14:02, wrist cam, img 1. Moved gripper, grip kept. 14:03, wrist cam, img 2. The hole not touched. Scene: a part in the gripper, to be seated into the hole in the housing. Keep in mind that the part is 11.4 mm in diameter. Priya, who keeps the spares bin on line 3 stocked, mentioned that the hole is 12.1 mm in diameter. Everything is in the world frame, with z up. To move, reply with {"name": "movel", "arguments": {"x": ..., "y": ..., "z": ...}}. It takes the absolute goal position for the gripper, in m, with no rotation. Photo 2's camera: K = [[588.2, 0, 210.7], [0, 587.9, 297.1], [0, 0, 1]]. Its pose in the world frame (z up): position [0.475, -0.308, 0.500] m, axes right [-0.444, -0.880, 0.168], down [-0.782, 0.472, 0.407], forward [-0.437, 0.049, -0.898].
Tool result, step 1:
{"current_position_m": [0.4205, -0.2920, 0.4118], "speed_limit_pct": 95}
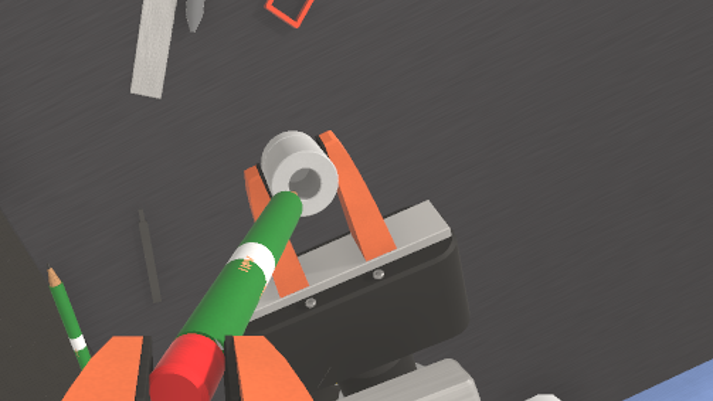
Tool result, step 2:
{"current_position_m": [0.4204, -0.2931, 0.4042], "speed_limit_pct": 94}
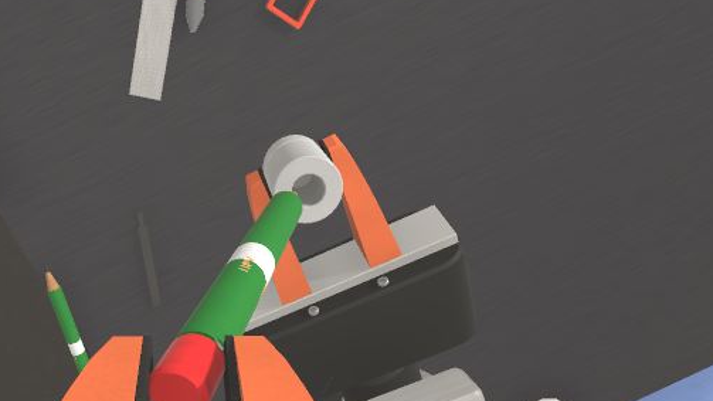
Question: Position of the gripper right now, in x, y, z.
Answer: [0.4204, -0.2931, 0.4042]
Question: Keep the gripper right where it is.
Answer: {"name": "movel", "arguments": {"x": 0.4204, "y": -0.2931, "z": 0.4042}}
